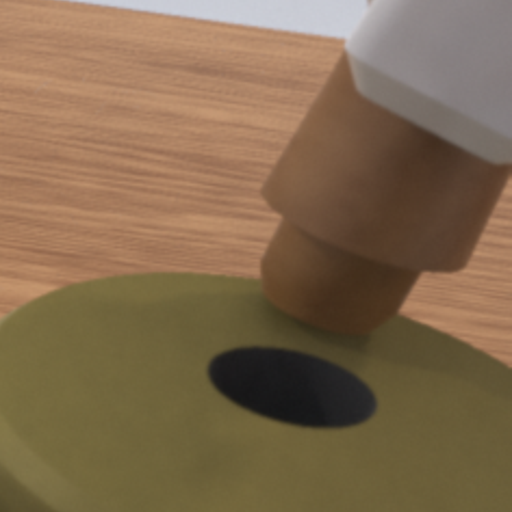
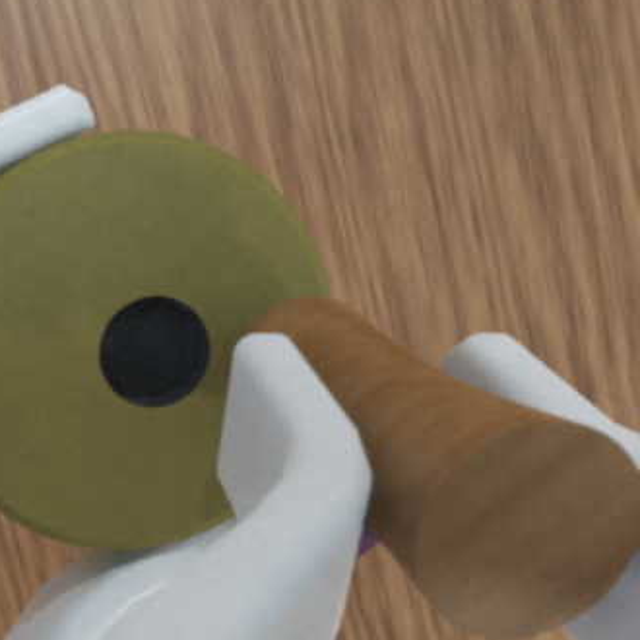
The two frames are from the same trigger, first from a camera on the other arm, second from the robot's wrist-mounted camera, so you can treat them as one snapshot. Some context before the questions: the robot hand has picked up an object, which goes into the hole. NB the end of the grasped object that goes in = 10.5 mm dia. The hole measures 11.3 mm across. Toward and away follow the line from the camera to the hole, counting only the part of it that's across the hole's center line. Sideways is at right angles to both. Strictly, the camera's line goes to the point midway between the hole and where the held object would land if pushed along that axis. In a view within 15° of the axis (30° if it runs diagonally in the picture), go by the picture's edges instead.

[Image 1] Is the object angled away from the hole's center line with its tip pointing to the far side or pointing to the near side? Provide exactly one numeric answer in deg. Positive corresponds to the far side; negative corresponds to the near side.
-4.5
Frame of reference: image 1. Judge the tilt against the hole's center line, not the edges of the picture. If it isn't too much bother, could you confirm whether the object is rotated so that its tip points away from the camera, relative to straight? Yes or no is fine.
No
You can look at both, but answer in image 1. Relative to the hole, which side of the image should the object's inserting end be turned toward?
Right
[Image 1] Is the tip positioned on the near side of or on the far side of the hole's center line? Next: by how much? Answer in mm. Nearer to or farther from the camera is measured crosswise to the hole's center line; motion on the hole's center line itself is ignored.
12 mm to the far side
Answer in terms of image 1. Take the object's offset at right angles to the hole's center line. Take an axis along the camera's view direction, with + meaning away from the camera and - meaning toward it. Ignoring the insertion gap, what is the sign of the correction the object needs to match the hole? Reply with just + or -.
-
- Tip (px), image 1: [316, 306]
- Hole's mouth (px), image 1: [291, 385]
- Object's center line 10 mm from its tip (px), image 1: [386, 180]
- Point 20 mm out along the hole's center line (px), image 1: [400, 91]
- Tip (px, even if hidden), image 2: [277, 357]
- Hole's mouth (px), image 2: [154, 352]
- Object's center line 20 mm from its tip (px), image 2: [364, 418]
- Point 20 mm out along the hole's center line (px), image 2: [202, 377]
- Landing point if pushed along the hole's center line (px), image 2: [275, 356]
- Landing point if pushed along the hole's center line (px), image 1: [313, 316]
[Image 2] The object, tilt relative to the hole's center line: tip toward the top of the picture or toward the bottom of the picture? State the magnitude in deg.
6.1° up
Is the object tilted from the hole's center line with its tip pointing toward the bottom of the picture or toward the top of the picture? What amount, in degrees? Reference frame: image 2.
6.1° up
